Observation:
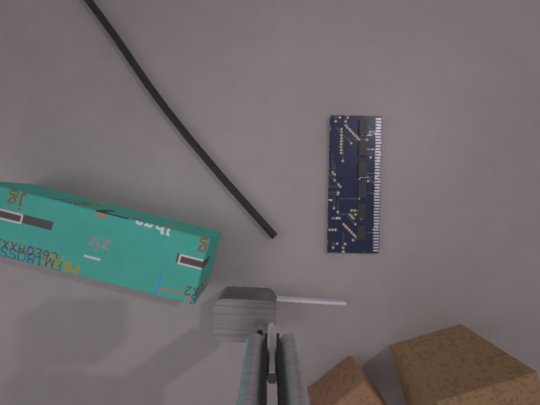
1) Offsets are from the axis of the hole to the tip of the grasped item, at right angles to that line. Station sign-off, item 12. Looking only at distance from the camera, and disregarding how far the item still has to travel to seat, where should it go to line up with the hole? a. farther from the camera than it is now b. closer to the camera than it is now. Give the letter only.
a
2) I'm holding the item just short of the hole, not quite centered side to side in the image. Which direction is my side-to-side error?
Rightward.
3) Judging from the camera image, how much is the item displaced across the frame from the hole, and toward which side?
6.4 mm toward the right
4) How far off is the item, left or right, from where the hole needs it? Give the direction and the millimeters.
6.4 mm right
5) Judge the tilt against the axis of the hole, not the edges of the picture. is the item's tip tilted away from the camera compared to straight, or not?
yes
